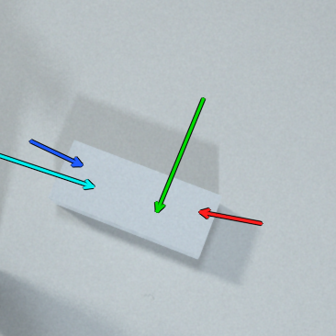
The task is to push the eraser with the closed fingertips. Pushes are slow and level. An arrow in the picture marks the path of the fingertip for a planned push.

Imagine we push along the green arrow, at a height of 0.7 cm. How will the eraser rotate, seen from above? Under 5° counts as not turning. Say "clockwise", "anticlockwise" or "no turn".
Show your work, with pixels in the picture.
The push goes from (203, 99) to (157, 210).
In the picture, it goes mostly down.
The center of mass is at (136, 200).
The push's line passes right of the center of mass.
Pushing down, right of the center of mass, turns it clockwise.
Answer: clockwise
